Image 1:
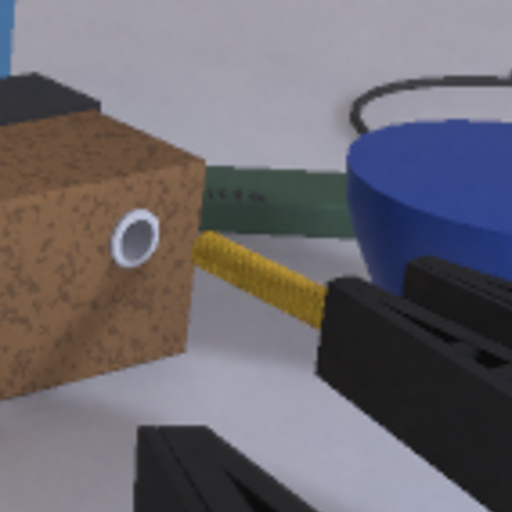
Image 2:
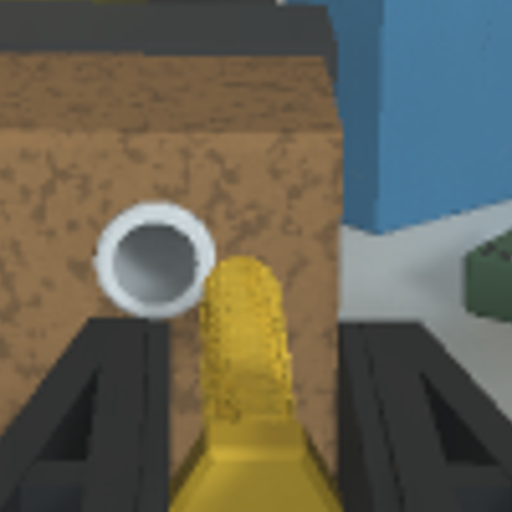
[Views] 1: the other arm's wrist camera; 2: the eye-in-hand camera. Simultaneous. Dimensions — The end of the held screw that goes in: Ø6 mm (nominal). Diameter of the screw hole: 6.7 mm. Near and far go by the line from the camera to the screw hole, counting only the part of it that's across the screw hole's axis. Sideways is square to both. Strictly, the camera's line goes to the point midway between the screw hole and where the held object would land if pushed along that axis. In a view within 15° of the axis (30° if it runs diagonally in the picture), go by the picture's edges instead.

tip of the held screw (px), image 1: [204, 248]
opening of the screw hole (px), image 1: [137, 240]
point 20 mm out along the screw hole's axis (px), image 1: [228, 288]
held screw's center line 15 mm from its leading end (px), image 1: [275, 285]
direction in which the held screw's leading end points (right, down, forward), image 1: [-0.50, -0.31, 0.81]
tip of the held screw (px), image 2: [240, 293]
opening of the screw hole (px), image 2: [155, 263]
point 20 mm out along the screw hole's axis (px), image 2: [150, 355]
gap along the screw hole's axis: 8 mm
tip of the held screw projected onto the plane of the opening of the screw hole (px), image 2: [238, 260]
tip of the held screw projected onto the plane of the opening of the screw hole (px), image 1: [169, 231]
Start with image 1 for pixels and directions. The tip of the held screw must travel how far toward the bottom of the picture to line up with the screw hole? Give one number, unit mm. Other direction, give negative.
4
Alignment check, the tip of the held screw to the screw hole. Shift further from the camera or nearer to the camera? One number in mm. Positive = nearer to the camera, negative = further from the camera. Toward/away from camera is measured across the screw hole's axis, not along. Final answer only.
5
